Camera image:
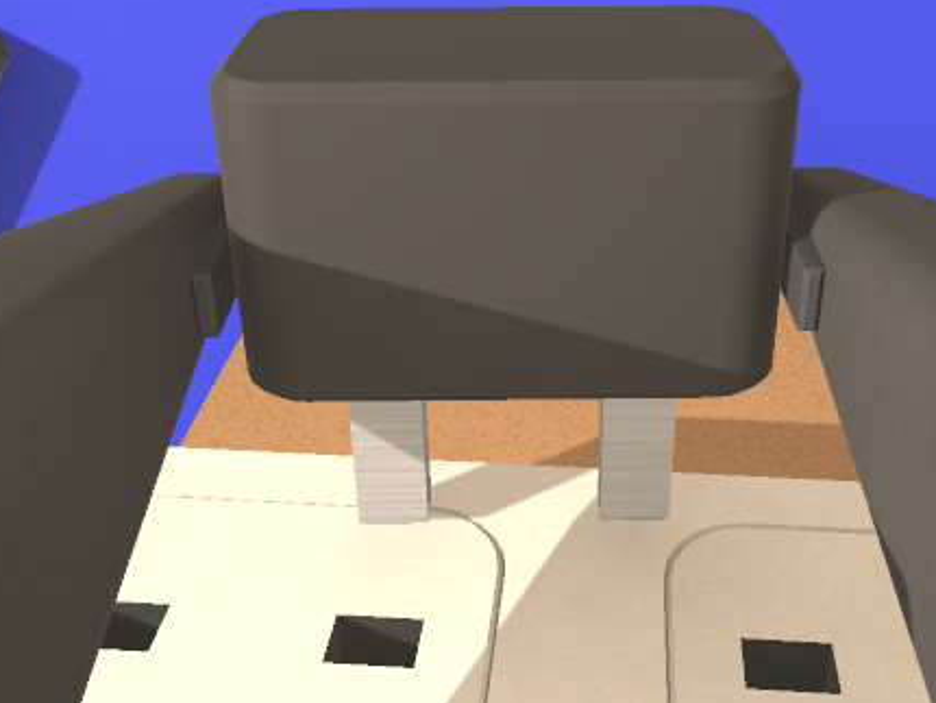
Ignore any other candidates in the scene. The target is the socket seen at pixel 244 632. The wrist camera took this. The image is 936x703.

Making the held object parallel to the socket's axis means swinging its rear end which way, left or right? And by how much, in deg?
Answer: Right, 0.4 degrees
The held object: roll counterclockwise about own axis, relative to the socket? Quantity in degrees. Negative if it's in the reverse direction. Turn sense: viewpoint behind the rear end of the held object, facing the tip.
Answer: 5.0
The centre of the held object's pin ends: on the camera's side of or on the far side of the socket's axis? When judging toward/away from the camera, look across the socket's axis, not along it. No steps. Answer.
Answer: Far side
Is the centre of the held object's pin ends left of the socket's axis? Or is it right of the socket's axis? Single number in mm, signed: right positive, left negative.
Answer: 24.2
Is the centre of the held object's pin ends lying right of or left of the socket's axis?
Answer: Right
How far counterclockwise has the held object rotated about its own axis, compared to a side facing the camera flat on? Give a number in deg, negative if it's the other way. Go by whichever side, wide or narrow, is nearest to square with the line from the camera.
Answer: -0.9
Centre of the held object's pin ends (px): [514, 510]
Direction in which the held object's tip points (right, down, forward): [0.00, 0.89, 0.45]
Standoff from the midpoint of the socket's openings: 1.8 mm
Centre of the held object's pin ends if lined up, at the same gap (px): [241, 616]
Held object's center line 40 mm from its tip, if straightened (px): [512, 108]
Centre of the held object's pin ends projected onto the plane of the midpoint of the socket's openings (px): [514, 525]
